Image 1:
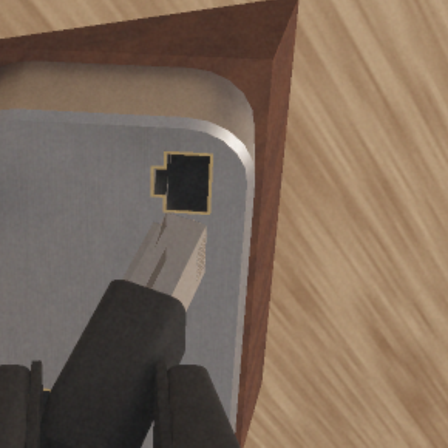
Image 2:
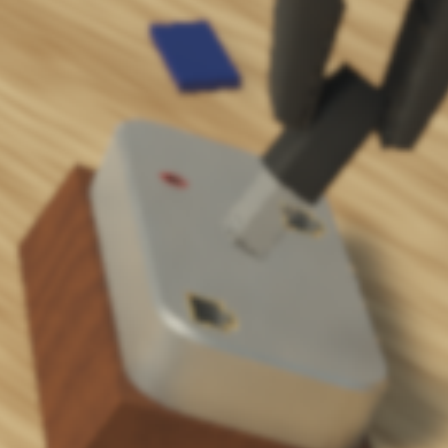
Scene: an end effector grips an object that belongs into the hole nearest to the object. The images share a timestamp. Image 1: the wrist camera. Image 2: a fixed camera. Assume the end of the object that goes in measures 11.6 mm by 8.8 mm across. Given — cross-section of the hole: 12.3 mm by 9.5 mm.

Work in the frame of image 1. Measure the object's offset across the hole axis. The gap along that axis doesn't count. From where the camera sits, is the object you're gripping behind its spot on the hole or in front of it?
In front
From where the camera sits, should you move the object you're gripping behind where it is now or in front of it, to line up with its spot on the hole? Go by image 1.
Behind
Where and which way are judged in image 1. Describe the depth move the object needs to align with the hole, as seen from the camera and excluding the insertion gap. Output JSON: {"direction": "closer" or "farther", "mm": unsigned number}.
{"direction": "farther", "mm": 2.5}
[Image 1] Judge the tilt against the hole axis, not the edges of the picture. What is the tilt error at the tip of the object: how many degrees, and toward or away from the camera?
9.8° toward the camera
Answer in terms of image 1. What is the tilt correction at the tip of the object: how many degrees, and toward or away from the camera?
9.8° away from the camera
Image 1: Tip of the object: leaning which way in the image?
Right
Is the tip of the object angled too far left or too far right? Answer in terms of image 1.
Too far right
